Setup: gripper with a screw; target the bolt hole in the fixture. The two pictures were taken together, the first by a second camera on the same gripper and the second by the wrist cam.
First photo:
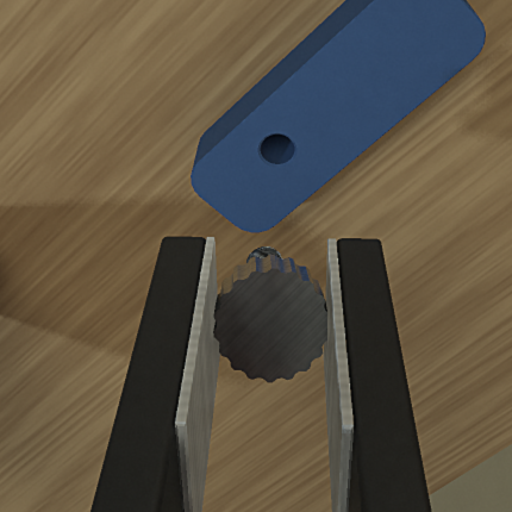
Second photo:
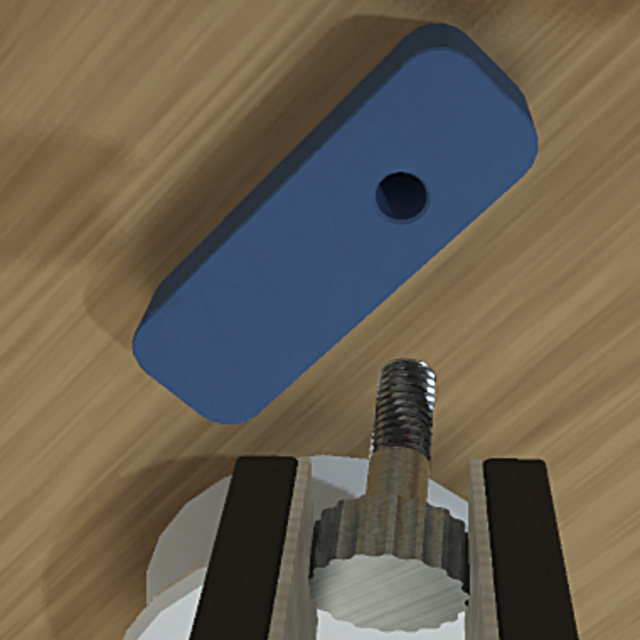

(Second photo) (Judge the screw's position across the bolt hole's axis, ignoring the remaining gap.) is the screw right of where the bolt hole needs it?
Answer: yes

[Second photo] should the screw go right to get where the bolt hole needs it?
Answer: no

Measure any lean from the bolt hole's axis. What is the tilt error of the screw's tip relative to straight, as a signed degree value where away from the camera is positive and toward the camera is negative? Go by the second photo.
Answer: -20°

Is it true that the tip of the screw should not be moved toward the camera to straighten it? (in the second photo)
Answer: Yes

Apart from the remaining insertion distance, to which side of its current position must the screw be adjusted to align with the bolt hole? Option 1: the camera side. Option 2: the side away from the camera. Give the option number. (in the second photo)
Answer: 1

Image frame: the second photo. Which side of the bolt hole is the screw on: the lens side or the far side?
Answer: the far side
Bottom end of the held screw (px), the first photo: [265, 264]
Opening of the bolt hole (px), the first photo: [277, 150]
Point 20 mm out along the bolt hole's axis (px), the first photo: [275, 202]
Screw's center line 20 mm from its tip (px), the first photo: [270, 312]
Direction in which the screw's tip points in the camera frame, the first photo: [-0.05, -0.09, 0.99]
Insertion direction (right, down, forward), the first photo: [0.02, -0.42, 0.91]
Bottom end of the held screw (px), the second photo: [407, 374]
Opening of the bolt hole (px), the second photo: [401, 197]
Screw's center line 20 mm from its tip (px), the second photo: [391, 549]
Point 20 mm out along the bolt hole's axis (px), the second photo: [398, 259]
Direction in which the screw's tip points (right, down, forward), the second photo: [0.08, -0.72, 0.69]
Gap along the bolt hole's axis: 41.7 mm
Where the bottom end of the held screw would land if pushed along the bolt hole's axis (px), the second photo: [410, 216]
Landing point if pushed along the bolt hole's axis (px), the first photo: [271, 138]
